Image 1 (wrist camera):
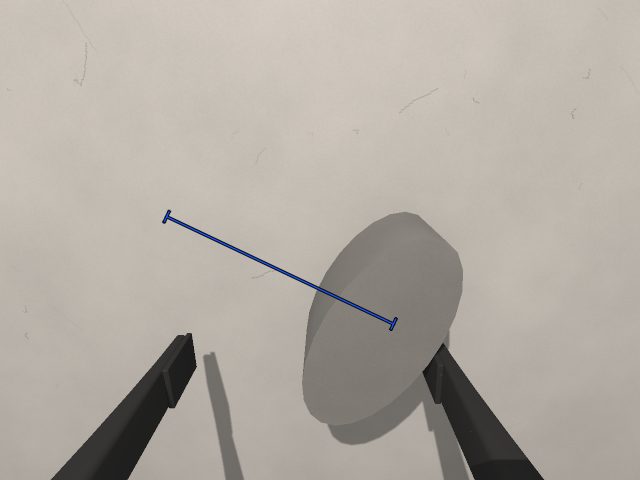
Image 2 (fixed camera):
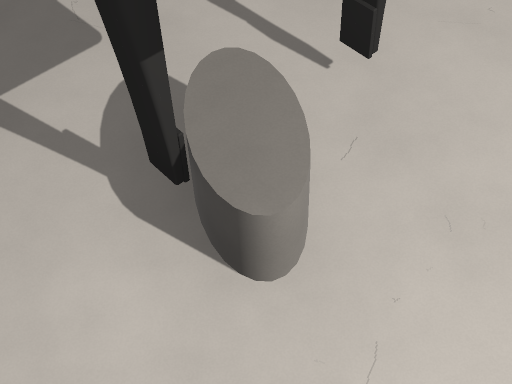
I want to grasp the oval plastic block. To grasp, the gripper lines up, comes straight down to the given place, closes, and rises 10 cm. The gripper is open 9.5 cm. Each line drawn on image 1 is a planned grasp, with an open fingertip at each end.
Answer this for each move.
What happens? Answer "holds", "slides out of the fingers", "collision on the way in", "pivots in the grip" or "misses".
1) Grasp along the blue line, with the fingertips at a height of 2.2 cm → collision on the way in
